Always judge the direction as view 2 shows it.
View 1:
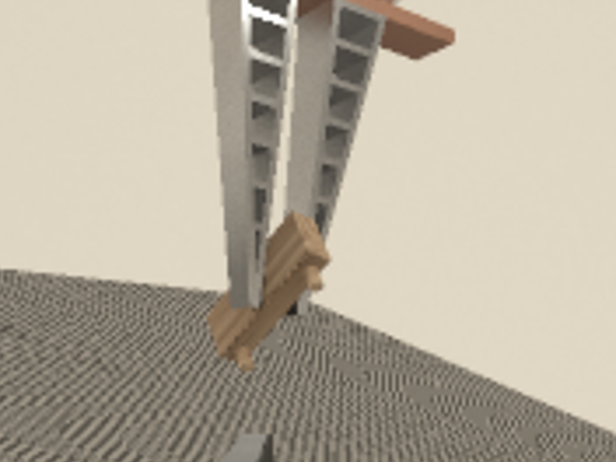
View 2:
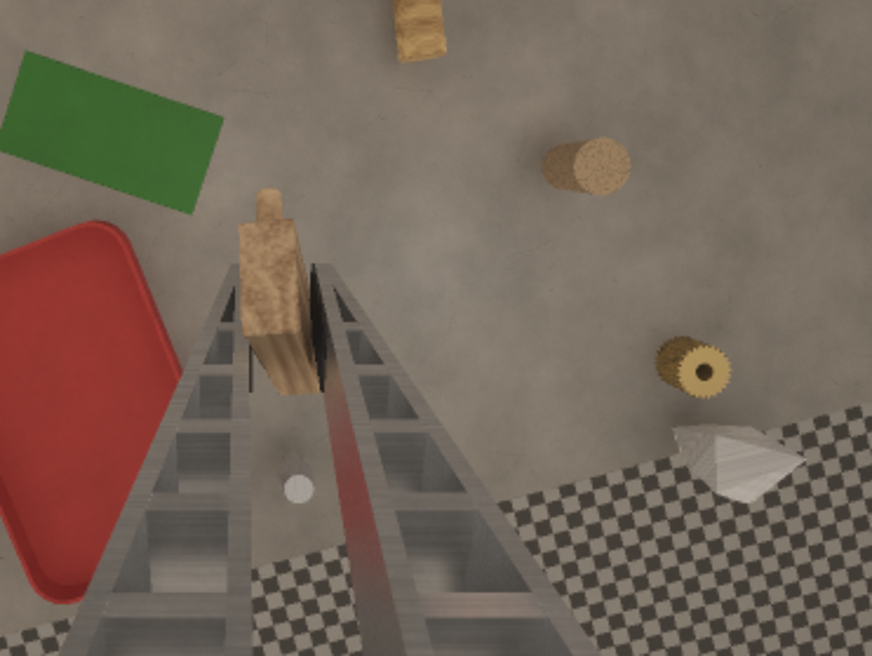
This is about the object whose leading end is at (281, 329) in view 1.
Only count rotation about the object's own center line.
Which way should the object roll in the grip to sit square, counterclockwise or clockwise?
clockwise
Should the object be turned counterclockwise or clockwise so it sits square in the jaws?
clockwise
